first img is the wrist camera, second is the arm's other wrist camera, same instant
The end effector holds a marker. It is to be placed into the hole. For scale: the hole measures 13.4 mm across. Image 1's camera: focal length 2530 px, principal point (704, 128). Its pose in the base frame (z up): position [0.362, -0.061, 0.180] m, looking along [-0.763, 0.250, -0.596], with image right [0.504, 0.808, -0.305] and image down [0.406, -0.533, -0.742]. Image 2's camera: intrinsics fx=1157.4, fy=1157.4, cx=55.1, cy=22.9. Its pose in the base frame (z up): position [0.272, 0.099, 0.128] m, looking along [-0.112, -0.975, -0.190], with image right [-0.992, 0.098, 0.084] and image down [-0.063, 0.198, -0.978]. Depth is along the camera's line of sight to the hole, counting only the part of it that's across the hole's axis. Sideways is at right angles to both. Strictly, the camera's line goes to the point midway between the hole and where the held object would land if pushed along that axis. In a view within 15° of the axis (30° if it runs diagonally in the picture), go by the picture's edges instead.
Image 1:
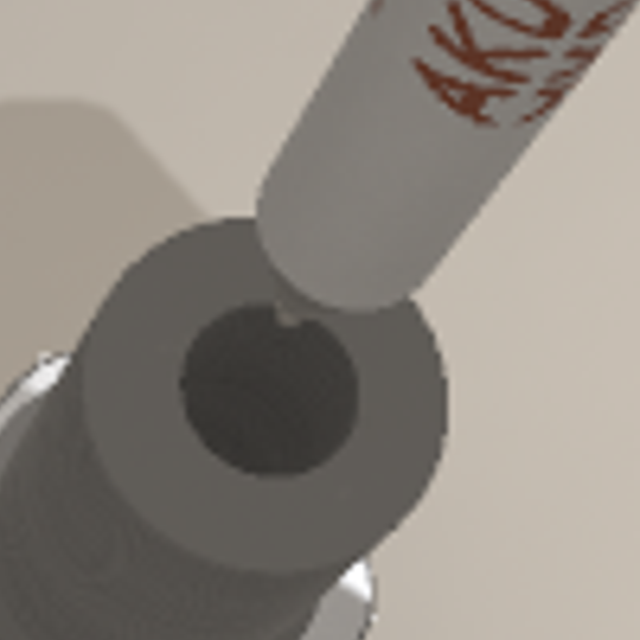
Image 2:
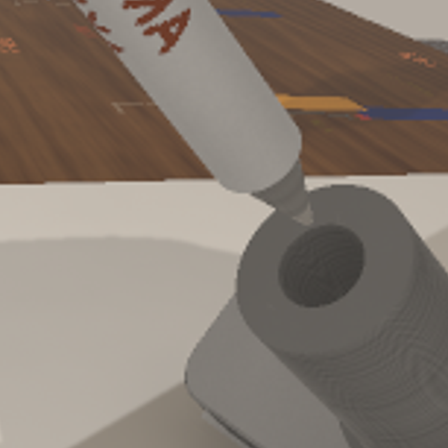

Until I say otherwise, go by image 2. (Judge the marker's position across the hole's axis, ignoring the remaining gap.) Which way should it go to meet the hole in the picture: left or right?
Left
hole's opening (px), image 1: (271, 389)
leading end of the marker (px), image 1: (286, 316)
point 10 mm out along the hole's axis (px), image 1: (309, 342)
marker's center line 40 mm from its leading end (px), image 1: (466, 50)
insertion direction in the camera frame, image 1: [-0.41, 0.41, 0.82]
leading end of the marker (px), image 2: (308, 221)
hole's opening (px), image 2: (320, 265)
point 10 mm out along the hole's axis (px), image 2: (288, 227)
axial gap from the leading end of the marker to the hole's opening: 8.6 mm
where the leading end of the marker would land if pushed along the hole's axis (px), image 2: (336, 254)
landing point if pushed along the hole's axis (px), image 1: (254, 357)
